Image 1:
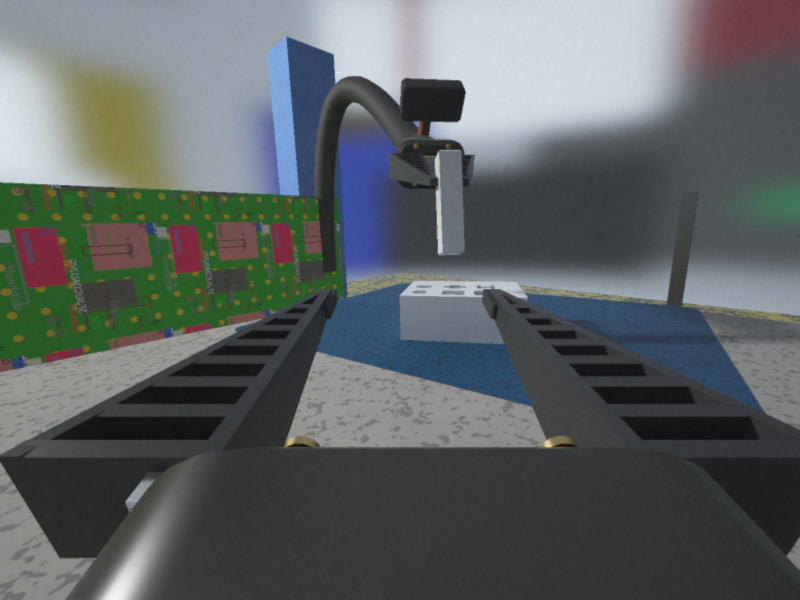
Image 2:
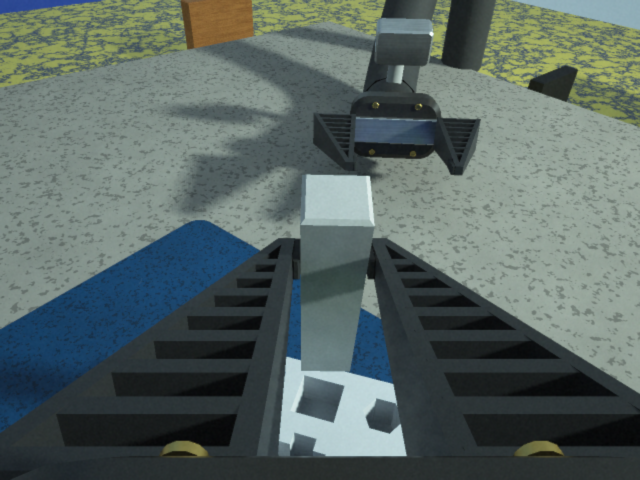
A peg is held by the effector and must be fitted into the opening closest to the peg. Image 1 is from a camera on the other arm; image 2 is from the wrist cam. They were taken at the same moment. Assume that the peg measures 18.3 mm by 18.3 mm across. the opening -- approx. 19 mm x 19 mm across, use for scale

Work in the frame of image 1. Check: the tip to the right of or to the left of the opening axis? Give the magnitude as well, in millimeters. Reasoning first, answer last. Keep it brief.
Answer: Tip at [451, 254], opening at [453, 292]
Gap along the axis ≈ 32.7 mm
Pushed straight in, it lands at [450, 292]
Its miss has a component of 2.4 px left
Scale that way ≈ 1.18 px/mm
Offset = 2.4 / 1.18 = 2.0 mm
Answer: 2.0 mm left
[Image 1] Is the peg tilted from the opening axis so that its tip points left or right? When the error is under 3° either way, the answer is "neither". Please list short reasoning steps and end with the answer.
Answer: Tip at [451, 254]
50 mm back along its center line: [449, 194]
If it were straight, that would be at [451, 191]
The difference has a component of 2.6 px left
At about 1.23 px/mm, that's 2.6 / 1.23 = 2.1 mm
Its upper end leans asin(2.1 / 50) = 2° that way, so its tip points right
Answer: neither
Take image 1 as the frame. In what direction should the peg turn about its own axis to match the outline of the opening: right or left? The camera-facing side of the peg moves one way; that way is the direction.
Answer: Left
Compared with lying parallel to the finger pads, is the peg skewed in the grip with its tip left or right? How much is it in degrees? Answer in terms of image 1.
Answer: 1° right
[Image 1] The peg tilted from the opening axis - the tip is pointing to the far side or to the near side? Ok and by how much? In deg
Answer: 11° to the near side
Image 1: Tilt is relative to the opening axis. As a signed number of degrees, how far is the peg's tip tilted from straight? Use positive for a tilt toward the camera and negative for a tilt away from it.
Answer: +11°
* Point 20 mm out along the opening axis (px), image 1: [453, 269]
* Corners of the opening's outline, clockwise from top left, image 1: [443, 290], [464, 290], [464, 294], [441, 294]
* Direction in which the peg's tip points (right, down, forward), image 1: [0.04, 1.00, 0.02]
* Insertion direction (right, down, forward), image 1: [0.02, 0.98, 0.21]
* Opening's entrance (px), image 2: [318, 397]
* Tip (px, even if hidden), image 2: [325, 350]
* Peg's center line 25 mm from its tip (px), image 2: [327, 316]
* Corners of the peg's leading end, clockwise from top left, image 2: [305, 332], [345, 333], [346, 370], [304, 369]
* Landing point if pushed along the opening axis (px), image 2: [322, 399]
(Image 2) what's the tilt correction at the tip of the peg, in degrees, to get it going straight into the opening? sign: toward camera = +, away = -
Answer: +11°
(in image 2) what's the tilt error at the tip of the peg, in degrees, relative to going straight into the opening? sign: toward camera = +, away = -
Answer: -11°
